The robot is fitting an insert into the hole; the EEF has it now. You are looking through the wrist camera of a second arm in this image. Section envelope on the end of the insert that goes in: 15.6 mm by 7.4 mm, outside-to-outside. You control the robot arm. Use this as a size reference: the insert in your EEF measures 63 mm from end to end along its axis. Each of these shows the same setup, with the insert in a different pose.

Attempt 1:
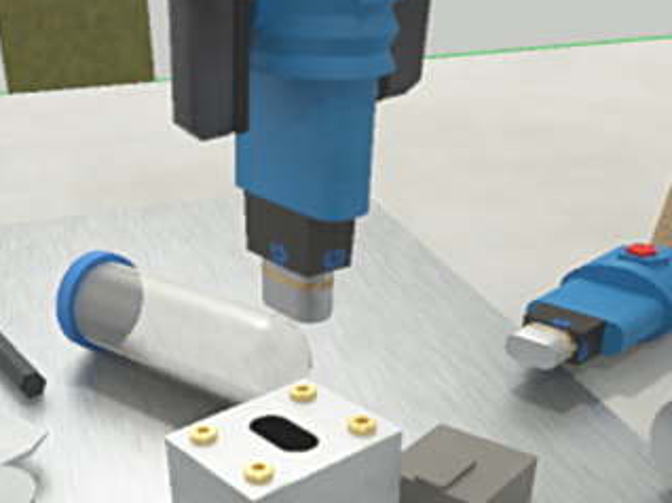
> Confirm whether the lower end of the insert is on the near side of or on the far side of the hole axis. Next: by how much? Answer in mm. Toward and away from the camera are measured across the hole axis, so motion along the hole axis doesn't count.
2.1 mm to the near side

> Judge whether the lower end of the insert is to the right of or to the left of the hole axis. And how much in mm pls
2.8 mm right

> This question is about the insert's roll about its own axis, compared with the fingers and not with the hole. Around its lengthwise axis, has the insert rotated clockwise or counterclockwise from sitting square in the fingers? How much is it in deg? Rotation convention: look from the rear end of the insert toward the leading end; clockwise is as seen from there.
0°

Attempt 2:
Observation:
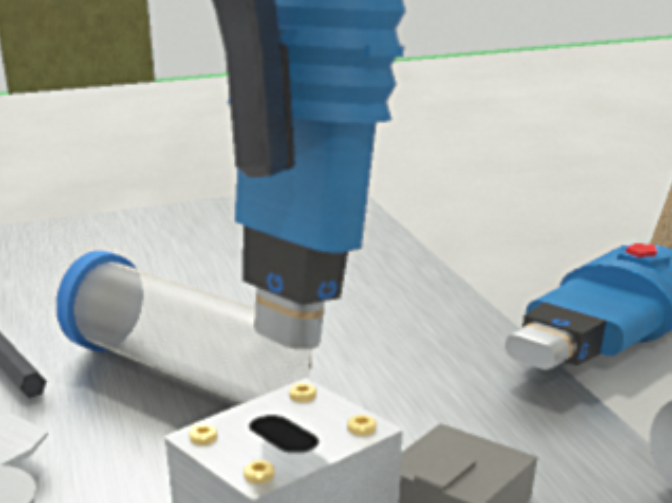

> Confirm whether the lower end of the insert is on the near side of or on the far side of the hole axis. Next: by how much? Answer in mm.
6.1 mm to the far side

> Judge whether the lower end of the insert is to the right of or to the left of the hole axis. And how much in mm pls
1.0 mm right

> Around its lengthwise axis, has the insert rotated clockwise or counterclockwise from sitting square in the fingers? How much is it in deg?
26° clockwise

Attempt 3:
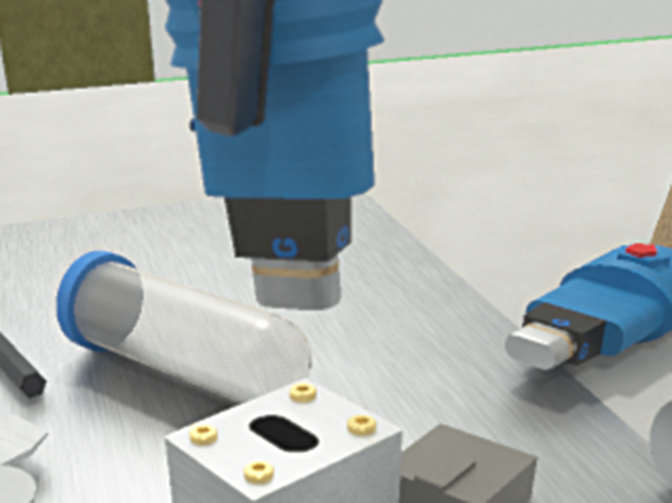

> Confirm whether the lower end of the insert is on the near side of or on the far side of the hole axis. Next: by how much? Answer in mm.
3.5 mm to the near side

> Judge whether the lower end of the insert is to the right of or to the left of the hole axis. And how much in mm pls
3.2 mm right

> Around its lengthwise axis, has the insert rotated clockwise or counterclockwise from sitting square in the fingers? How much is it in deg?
0°

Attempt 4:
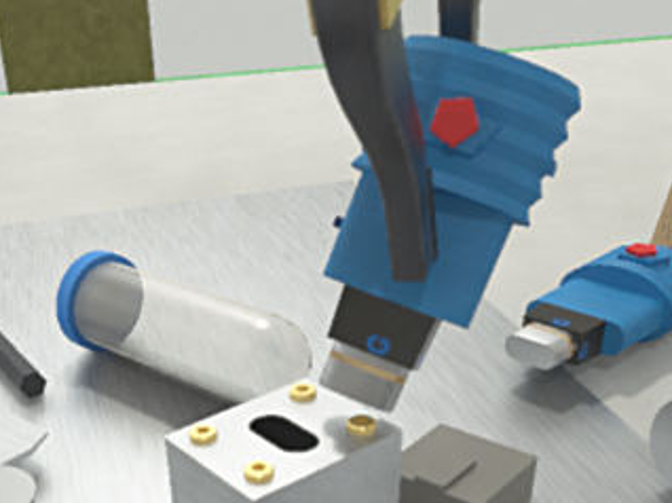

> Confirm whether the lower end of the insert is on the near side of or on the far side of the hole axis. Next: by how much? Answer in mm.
5.2 mm to the far side

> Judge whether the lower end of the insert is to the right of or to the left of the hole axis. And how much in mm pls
13.6 mm right

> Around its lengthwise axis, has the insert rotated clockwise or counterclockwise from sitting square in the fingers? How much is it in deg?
12° clockwise

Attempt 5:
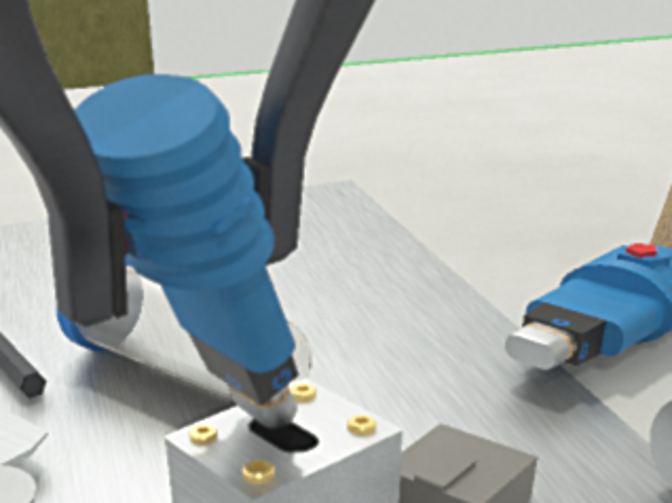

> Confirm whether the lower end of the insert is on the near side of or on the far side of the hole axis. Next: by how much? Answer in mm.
4.1 mm to the far side

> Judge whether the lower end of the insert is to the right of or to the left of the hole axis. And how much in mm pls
2.9 mm left

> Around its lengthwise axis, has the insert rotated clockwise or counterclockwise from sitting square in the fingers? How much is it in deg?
1° clockwise
